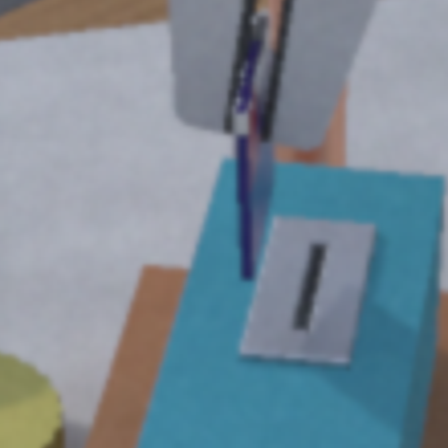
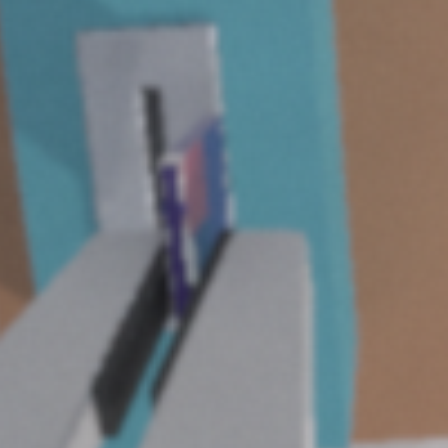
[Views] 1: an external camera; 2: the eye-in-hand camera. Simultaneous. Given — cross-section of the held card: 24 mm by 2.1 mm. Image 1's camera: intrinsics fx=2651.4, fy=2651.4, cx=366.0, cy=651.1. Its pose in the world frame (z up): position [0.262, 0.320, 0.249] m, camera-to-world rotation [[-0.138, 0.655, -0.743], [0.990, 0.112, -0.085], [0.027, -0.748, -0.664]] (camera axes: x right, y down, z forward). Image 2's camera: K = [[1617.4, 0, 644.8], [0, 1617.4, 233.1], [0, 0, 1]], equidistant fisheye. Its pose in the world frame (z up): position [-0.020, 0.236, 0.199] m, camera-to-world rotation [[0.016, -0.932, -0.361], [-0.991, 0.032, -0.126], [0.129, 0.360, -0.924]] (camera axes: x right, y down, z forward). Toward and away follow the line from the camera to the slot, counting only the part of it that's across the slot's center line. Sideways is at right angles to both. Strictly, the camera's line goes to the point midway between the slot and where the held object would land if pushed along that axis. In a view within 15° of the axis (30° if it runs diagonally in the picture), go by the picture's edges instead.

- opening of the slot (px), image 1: (310, 285)
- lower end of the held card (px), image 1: (258, 229)
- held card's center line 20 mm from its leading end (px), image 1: (254, 127)
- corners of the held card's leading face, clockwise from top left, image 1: (262, 178), (275, 179), (254, 281), (240, 280)
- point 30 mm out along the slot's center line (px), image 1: (313, 117)
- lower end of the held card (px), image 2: (220, 217)
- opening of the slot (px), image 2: (159, 185)
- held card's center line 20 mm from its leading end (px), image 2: (197, 256)
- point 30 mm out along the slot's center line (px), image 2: (116, 282)
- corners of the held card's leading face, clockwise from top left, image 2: (203, 114), (221, 113), (238, 317), (221, 318)
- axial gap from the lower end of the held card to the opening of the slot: 8.7 mm
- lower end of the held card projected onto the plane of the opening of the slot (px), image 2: (229, 191)
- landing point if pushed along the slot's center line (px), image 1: (258, 276)

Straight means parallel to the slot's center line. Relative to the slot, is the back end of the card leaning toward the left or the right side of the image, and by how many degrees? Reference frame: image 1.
Toward the left side, 2 degrees

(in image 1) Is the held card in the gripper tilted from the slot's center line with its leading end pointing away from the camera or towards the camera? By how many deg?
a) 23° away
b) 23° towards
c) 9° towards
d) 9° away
d

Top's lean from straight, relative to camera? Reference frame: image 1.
9° toward the camera.

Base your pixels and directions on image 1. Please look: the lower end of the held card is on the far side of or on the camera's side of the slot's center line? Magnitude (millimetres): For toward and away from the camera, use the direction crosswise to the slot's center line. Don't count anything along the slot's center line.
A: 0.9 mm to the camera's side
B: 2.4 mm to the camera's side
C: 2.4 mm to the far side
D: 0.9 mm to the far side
C

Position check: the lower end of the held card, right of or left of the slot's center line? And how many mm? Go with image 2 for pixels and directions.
8.2 mm right
